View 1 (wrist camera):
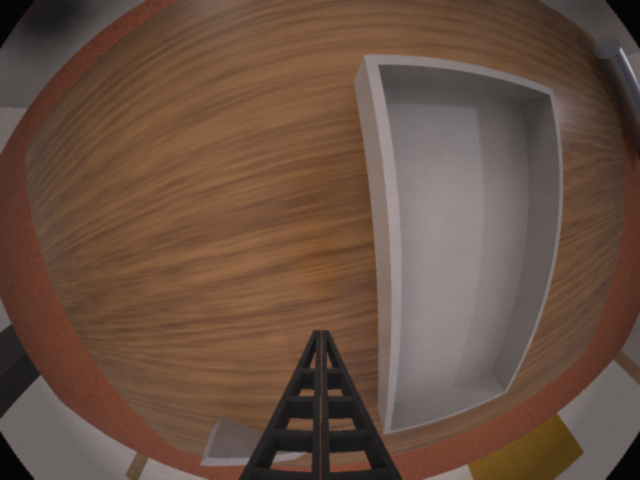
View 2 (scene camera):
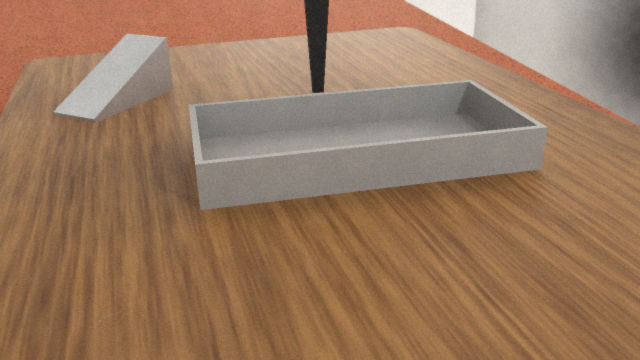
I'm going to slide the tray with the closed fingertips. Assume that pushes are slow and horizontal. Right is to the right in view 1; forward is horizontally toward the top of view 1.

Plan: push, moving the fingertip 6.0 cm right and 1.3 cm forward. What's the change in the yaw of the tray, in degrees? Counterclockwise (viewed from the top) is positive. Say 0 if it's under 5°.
0

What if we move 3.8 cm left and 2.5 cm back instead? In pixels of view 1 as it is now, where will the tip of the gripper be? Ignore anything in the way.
[246, 368]

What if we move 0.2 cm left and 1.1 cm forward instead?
[316, 316]

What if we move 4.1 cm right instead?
[410, 332]
